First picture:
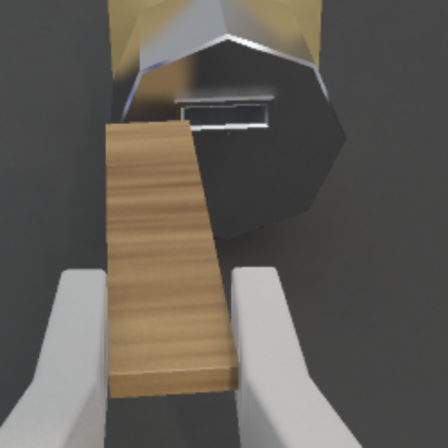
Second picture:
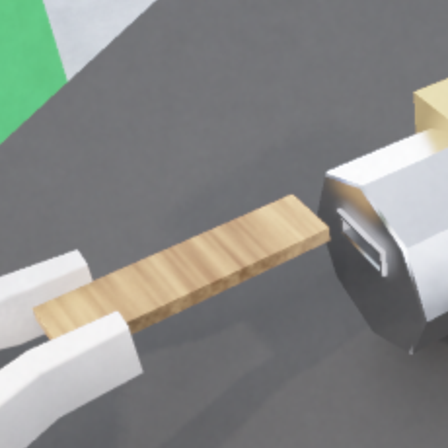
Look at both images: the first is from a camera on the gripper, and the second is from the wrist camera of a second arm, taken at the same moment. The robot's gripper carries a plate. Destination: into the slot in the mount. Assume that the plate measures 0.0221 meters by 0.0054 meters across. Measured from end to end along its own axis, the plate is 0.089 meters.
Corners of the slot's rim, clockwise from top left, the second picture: (340, 218), (377, 255), (378, 268), (341, 231)
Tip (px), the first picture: (147, 131)
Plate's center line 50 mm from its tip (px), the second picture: (173, 279)
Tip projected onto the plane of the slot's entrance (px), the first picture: (147, 120)
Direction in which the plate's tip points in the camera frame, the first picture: [-0.06, -0.37, 0.93]
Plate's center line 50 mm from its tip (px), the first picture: (159, 244)
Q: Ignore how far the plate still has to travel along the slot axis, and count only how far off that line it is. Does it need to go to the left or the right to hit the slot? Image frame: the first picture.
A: right
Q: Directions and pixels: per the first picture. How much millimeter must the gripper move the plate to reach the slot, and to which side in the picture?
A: 21.0 mm to the right
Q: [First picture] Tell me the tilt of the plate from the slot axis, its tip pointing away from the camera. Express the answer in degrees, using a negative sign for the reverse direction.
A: +1
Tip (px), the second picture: (311, 216)
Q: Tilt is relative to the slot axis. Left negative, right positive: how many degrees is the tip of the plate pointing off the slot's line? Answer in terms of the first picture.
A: -3°
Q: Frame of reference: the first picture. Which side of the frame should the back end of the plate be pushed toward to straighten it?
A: Left
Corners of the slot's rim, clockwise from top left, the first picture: (183, 109), (265, 106), (265, 124), (183, 127)
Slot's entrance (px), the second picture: (359, 243)
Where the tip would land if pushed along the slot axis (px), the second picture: (325, 210)
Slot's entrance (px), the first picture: (224, 117)
